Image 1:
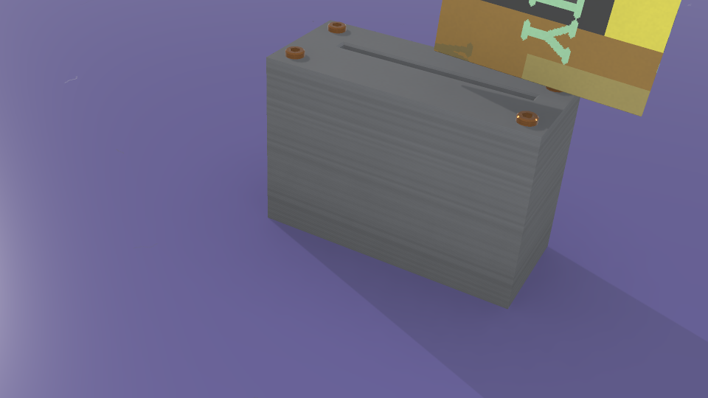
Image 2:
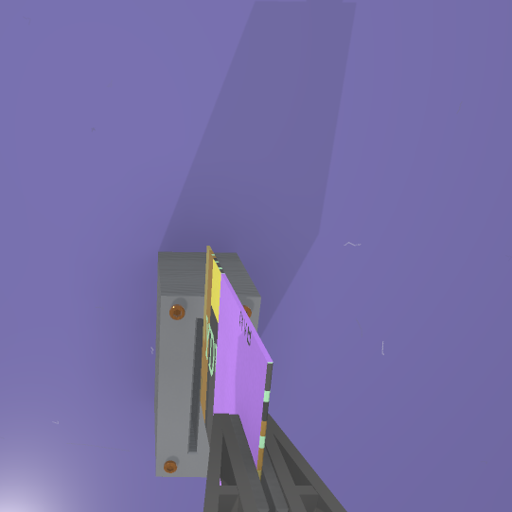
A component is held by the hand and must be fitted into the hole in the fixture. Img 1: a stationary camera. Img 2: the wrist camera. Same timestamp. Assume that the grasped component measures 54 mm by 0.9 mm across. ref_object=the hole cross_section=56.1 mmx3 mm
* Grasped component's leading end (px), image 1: (533, 81)
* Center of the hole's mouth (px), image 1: (433, 69)
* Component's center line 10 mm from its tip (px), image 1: (542, 44)
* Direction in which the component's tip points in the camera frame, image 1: [-0.10, 0.82, 0.56]
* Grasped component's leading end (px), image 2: (204, 326)
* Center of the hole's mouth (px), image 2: (197, 390)
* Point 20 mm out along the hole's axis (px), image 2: (202, 422)
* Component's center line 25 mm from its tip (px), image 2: (213, 358)
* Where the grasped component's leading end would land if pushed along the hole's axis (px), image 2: (203, 321)
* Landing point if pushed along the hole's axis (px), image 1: (530, 97)

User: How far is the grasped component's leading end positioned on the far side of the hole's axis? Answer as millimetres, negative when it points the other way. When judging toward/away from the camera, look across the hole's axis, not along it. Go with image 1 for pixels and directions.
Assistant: -9.2

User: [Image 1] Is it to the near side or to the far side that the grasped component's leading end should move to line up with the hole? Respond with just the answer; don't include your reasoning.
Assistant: Far side

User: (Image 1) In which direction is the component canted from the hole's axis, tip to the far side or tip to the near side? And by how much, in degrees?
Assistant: Far side, 1°

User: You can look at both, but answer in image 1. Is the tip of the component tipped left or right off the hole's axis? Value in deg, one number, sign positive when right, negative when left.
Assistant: -3

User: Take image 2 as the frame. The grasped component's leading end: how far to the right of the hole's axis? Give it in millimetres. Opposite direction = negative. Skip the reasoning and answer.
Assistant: 6.7

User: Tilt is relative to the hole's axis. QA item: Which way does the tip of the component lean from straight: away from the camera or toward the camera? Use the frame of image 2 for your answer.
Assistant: The tip leans 3° away from the camera.

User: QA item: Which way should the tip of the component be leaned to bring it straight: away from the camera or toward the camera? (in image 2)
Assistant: The tip should be leaned 3° toward the camera.
